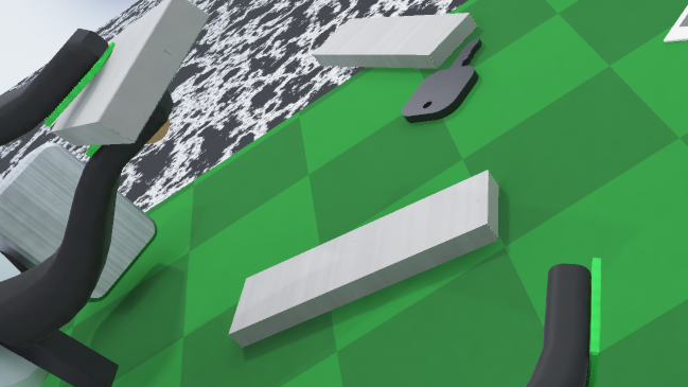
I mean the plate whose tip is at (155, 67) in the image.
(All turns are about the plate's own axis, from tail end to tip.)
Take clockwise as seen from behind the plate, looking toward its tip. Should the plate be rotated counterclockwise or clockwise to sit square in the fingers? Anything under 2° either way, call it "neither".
Counterclockwise

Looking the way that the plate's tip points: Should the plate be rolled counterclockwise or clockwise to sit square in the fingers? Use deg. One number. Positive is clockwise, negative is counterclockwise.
-8

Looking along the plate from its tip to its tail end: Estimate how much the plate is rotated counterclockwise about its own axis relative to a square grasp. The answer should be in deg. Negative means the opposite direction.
+8

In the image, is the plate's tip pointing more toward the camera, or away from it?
Toward
